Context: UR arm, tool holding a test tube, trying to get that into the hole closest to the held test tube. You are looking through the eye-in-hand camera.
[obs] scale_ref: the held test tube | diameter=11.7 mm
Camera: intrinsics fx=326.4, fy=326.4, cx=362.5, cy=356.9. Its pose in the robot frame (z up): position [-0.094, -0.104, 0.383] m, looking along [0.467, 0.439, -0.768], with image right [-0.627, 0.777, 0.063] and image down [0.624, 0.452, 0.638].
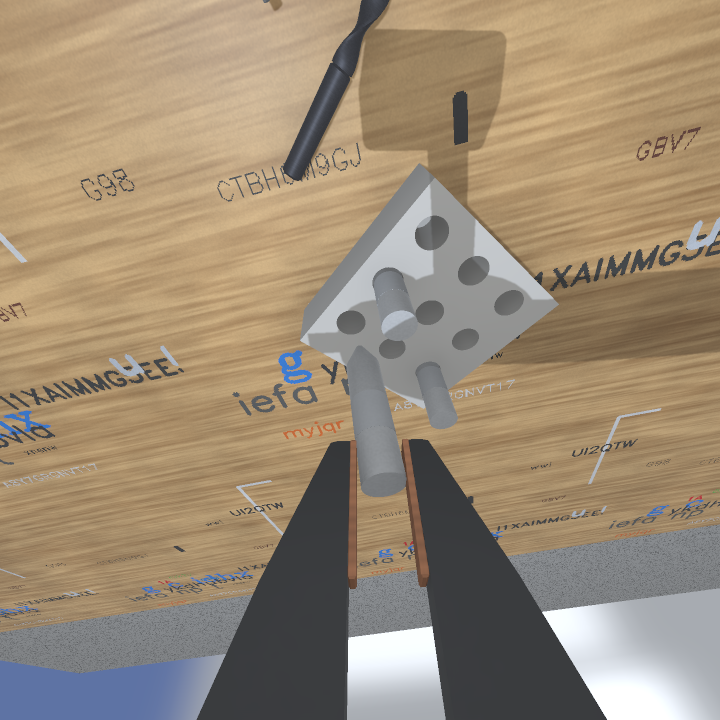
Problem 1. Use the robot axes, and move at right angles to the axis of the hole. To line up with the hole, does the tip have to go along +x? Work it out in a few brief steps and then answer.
Move right ≈ -2.6 mm, along [-0.66, 0.75, 0.00]
Move to the far side ≈ 0.8 mm, along [0.75, 0.66, 0.00]
x: -2.6 × -0.66 + 0.8 × 0.75 = 2.3 mm
=> Yes
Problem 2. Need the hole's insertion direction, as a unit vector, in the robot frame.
[0.00, 0.00, -1.00]
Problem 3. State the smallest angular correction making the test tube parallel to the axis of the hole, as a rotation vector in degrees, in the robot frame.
[2, 2, 0]
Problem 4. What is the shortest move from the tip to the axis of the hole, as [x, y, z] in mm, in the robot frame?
[2.4, -1.4, 0.0]
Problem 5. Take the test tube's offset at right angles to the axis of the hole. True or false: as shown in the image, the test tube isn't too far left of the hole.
True
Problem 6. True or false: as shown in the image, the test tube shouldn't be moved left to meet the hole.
False
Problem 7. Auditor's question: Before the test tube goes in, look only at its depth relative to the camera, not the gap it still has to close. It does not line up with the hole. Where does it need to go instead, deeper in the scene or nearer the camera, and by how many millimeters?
Deeper in the scene, 0.8 mm
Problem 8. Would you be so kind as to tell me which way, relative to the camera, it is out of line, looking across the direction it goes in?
Toward the camera
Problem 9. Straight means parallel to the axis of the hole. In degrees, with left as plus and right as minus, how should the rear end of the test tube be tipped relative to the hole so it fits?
+3°
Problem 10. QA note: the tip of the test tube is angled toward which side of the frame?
Left
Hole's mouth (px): (351, 322)
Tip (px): (359, 348)
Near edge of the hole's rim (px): (350, 310)
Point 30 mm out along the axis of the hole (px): (354, 369)
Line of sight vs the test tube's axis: 39 degrees
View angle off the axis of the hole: 34 degrees
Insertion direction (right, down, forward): [-0.06, -0.64, 0.77]
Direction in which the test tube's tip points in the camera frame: [-0.12, -0.63, 0.76]
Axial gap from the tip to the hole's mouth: 19.0 mm
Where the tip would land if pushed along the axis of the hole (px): (357, 320)
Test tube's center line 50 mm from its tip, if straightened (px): (370, 466)
